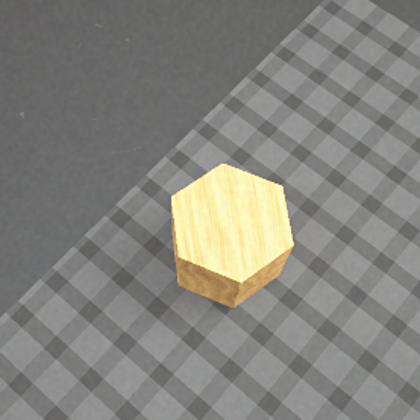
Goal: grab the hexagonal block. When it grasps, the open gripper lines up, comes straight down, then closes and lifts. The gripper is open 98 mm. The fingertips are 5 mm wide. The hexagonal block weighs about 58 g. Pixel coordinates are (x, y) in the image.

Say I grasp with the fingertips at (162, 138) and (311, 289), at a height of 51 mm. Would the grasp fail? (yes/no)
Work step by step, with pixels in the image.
Way in: clear.
Between the pads: nothing. They close 11 mm short of it.
Answer: yes
